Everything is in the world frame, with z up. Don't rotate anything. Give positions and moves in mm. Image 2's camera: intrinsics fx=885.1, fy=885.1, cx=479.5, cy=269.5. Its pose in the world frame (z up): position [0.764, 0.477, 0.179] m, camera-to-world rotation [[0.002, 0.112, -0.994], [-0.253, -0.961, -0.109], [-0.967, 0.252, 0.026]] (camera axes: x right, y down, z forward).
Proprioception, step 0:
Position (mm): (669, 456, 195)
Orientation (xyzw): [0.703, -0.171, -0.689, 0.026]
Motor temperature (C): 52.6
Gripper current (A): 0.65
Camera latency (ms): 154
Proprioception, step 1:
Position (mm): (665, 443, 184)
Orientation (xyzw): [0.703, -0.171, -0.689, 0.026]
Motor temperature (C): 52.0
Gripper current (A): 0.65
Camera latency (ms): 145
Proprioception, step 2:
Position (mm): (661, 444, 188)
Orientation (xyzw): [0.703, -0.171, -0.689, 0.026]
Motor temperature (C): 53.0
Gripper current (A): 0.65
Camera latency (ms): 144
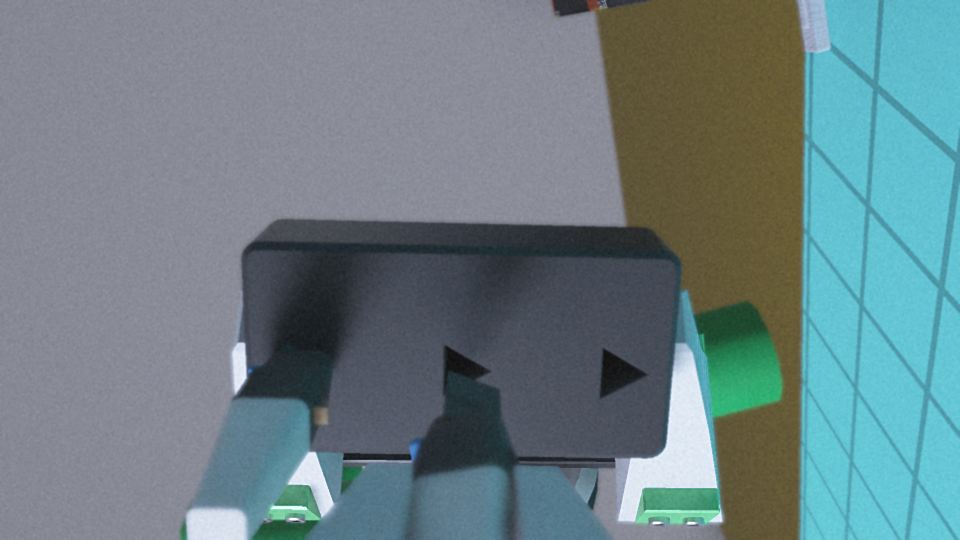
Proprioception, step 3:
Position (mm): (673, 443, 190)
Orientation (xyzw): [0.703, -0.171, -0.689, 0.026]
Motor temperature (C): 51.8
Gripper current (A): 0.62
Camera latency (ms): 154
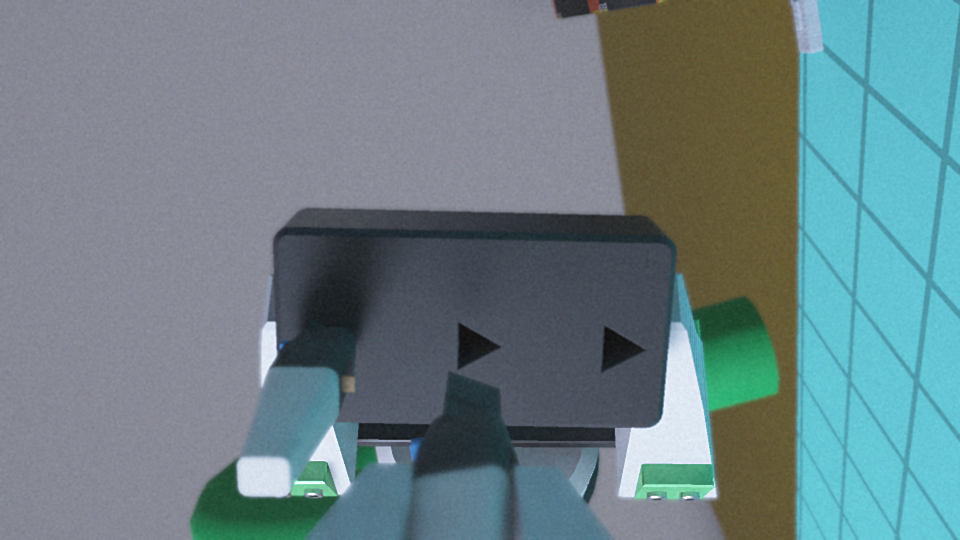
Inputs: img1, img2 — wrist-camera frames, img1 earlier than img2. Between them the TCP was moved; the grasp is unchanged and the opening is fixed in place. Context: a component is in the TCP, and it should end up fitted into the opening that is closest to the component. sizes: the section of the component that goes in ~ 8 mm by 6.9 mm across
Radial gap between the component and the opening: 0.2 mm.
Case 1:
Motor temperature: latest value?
51.8 C

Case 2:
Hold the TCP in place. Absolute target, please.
(673, 443, 190)

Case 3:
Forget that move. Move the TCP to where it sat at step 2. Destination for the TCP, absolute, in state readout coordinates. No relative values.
(661, 444, 188)
